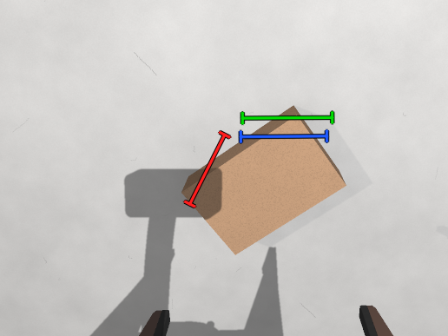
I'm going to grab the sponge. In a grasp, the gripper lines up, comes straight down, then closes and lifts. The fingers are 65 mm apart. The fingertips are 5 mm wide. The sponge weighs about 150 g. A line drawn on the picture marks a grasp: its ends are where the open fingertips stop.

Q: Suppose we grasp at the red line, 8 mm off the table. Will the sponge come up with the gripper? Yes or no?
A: No
